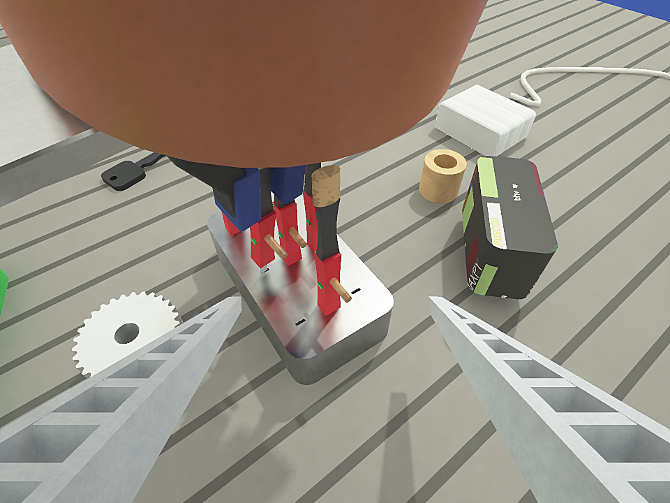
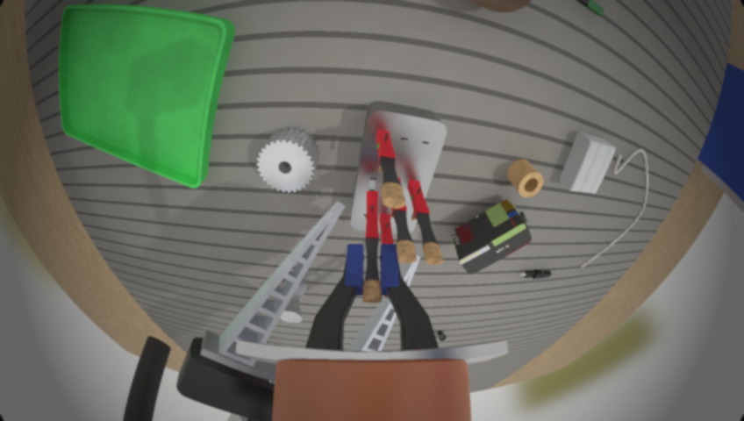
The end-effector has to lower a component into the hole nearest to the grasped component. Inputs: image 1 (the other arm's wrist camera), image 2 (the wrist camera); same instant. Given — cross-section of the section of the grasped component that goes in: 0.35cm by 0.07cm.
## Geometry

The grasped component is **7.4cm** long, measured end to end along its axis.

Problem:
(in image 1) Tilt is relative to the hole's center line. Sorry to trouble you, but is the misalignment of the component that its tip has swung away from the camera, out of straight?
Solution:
Yes
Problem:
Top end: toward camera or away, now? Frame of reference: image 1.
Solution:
toward
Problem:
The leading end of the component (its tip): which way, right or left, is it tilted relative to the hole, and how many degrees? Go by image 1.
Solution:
Left, 5°
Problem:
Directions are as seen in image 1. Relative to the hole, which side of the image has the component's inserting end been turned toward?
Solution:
Left
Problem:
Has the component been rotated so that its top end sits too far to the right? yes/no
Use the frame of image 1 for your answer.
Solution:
yes
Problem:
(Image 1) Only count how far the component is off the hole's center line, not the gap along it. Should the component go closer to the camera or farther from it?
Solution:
Farther
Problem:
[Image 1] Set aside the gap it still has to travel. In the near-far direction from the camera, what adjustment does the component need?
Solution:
Move it farther from the camera.
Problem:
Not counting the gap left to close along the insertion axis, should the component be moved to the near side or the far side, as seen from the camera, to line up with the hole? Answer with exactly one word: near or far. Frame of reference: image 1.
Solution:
far
